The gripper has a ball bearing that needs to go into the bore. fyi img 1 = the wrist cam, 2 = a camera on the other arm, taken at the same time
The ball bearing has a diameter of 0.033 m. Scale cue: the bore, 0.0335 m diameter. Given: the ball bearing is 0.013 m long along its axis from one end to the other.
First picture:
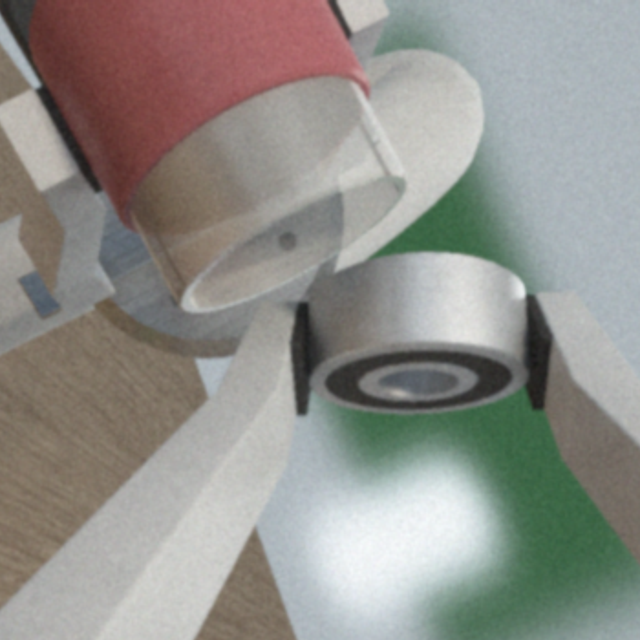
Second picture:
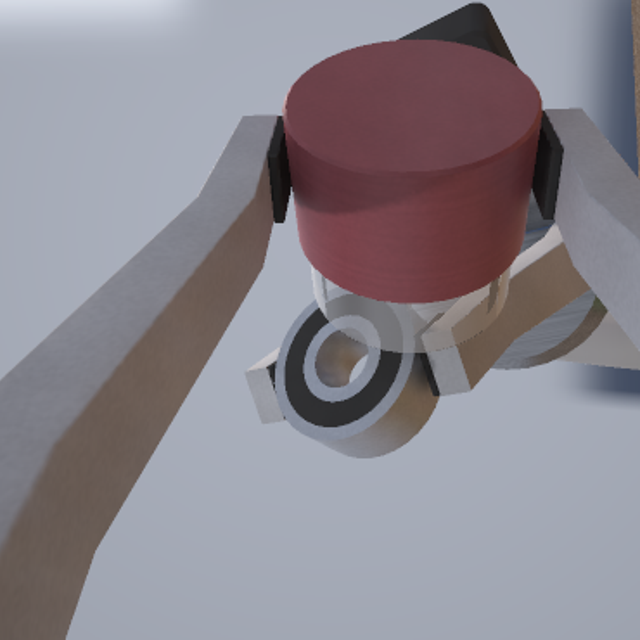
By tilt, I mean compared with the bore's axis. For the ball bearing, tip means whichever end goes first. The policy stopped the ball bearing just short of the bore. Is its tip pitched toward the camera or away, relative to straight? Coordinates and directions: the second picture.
Its tip is pitched toward the camera.
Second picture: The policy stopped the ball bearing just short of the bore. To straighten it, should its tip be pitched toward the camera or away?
Its tip should be pitched away from the camera.
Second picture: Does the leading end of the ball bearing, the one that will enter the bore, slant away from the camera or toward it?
toward
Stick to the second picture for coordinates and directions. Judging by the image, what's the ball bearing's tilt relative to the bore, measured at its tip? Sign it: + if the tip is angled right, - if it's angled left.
-29.2°
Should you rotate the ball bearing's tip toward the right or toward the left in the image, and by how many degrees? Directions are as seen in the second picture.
Toward the right, 29.2°
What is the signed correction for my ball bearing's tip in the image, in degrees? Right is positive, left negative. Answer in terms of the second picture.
29.2°
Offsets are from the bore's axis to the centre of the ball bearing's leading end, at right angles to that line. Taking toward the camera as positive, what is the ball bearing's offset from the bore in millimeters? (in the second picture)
7.1 mm
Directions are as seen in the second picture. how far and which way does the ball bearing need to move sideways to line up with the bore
14.0 mm right
